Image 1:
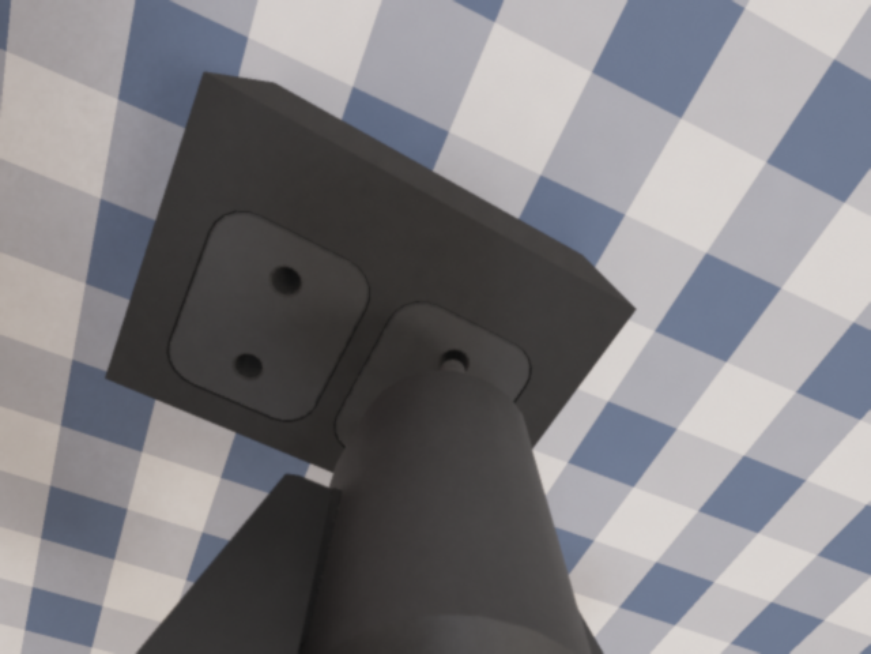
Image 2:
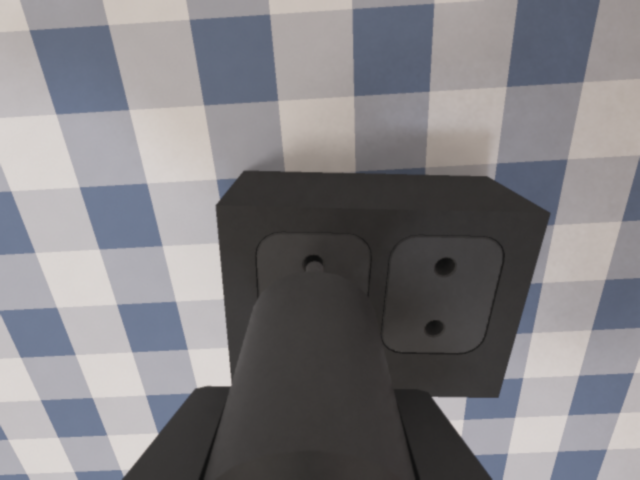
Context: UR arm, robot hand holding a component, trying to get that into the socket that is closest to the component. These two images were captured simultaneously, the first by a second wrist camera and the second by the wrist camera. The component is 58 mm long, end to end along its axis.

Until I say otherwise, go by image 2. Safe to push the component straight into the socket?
Yes. It's lined up and straight, so slide it straight in.
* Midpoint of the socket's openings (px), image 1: (430, 401)
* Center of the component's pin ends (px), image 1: (428, 408)
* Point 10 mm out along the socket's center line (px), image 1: (429, 431)
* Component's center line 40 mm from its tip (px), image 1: (424, 593)
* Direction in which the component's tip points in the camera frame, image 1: [0.00, -0.40, 0.92]
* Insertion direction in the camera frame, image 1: [0.00, -0.40, 0.92]
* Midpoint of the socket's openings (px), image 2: (312, 296)
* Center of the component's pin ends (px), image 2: (314, 301)
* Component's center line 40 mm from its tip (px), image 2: (311, 437)
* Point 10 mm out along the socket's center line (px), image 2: (312, 318)
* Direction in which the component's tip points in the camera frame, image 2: [0.00, -0.40, 0.92]
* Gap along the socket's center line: 2 mm
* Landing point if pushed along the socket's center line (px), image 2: (314, 296)
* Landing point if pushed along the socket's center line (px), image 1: (428, 401)
